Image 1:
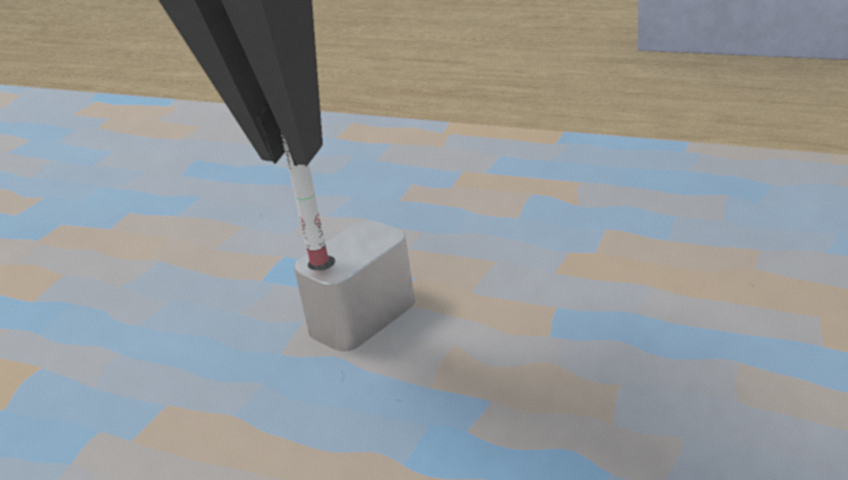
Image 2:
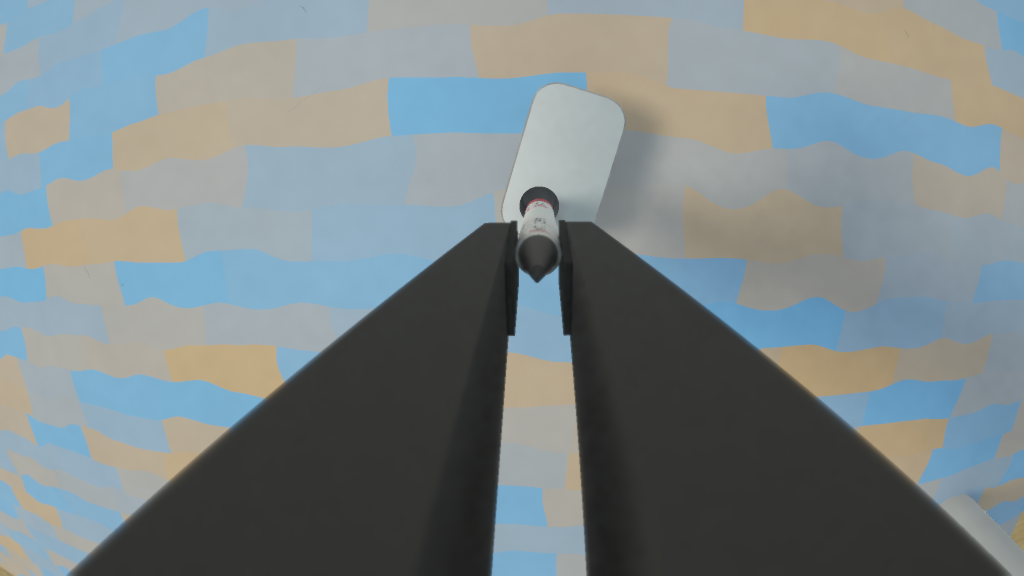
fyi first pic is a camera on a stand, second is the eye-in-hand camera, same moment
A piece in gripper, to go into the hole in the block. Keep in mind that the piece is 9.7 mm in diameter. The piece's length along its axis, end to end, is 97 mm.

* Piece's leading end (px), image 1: [319, 261]
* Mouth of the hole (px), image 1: [321, 262]
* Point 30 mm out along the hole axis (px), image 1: [310, 210]
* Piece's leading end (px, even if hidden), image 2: [539, 211]
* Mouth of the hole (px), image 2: [539, 206]
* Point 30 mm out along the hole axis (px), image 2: [539, 216]
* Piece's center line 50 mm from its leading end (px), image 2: [538, 234]
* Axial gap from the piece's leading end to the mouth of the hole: 2.1 mm
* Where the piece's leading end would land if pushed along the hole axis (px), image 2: [539, 211]
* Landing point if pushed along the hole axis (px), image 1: [320, 264]

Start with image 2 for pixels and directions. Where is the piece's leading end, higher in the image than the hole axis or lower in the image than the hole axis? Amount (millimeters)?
Lower, 1.8 mm

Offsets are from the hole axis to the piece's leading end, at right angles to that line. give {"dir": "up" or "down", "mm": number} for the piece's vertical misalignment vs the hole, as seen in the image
{"dir": "down", "mm": 1.8}

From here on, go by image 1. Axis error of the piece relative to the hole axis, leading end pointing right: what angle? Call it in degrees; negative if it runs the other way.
0

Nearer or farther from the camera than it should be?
nearer
